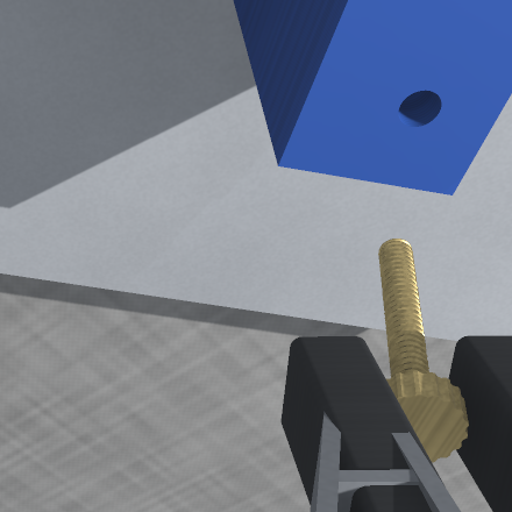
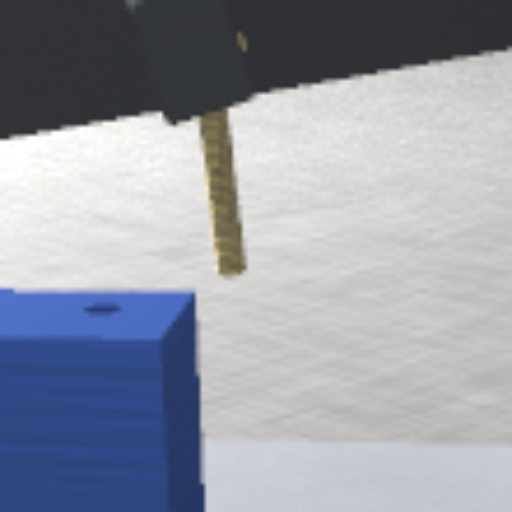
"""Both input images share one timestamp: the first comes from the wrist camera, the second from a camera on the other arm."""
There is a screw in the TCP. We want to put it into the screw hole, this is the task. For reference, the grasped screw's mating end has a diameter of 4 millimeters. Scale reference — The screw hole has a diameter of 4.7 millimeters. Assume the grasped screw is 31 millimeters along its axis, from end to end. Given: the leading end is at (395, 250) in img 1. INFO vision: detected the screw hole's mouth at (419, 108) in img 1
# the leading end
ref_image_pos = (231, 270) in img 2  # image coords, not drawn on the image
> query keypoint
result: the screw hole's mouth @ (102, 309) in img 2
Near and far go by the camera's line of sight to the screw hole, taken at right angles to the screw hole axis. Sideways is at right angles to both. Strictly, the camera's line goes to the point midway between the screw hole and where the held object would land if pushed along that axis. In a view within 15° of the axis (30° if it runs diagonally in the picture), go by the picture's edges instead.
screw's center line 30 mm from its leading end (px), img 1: (415, 420)
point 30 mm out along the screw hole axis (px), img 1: (502, 284)
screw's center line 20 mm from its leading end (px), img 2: (214, 126)
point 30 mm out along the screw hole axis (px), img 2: (90, 80)
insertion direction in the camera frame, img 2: [0.03, 0.97, 0.24]
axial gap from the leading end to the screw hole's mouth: 0.45 cm
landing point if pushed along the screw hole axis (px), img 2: (233, 303)
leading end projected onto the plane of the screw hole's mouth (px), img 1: (386, 227)

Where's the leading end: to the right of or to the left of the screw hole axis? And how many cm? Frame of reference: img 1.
left, 0.84 cm

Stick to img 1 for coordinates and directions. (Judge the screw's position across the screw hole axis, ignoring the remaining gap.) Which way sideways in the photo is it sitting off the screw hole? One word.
left

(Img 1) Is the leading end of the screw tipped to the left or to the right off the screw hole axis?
right

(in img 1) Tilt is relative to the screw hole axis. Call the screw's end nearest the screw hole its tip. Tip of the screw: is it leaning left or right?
Right.

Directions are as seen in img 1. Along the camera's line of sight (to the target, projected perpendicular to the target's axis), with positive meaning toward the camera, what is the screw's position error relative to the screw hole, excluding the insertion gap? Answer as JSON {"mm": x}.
{"mm": -14.7}

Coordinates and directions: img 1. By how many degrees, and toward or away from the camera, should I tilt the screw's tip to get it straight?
9 degrees, toward the camera.

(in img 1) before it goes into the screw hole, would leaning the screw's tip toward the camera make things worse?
no

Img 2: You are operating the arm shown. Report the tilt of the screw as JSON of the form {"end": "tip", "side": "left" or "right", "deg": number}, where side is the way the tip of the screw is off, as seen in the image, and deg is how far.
{"end": "tip", "side": "right", "deg": 5}
